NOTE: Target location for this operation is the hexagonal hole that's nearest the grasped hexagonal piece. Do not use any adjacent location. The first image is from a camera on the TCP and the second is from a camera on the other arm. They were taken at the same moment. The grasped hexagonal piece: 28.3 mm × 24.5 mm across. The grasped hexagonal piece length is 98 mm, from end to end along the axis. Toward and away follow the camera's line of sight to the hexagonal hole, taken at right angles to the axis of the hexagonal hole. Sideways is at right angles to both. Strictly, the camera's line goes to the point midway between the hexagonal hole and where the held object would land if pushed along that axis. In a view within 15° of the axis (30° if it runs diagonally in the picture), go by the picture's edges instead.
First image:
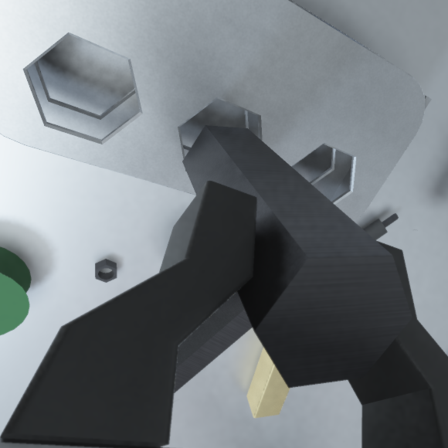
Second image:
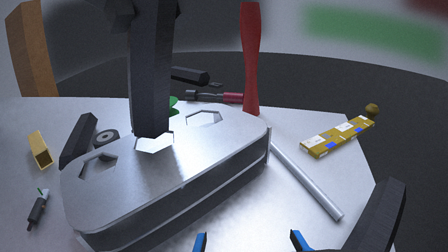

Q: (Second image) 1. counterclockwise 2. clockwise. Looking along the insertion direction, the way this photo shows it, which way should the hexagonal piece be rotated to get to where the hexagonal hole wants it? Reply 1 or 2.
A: 2

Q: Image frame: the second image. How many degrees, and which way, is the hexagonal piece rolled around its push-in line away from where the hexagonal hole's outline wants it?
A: 18° counterclockwise.

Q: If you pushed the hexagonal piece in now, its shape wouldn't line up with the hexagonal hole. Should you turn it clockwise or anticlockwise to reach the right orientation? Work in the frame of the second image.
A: Turn it clockwise.

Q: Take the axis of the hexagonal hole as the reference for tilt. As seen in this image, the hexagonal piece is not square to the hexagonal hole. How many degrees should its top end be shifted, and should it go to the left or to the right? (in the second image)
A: 9 degrees, to the left

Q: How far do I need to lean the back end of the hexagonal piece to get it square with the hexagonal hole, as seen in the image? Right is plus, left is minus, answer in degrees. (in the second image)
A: -9°

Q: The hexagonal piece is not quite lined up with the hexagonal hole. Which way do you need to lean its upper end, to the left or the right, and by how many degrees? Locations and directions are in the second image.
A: To the left, 9°

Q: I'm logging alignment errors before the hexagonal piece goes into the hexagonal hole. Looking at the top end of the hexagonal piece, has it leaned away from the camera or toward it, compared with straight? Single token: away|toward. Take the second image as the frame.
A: toward

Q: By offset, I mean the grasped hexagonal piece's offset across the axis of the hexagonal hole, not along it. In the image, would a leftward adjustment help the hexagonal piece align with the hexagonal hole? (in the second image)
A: No

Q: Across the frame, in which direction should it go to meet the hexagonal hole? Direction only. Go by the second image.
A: right

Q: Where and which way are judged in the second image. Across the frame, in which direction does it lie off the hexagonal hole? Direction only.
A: left

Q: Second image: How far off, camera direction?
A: 3.2 mm too far from the camera.

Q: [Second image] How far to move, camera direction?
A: 3.2 mm toward the camera.

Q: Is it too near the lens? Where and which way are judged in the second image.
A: No
